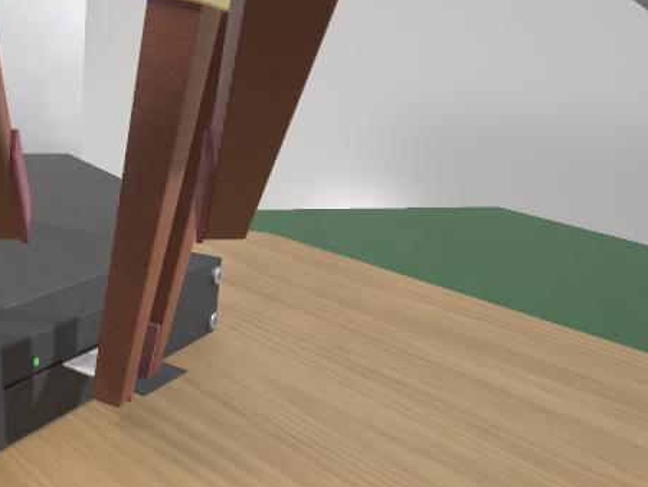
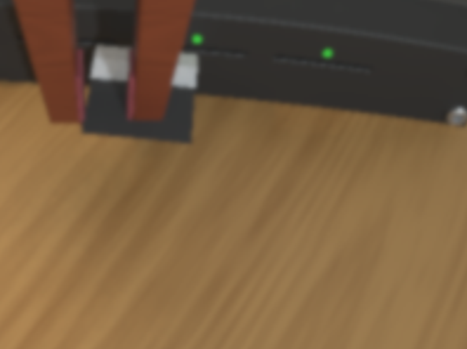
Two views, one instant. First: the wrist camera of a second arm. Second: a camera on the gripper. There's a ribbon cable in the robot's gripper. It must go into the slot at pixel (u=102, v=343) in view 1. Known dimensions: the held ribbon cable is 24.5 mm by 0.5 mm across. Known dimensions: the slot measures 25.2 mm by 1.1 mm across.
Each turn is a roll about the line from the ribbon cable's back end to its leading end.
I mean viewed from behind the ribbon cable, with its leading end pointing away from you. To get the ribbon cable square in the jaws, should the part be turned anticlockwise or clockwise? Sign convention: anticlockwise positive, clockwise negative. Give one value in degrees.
-1
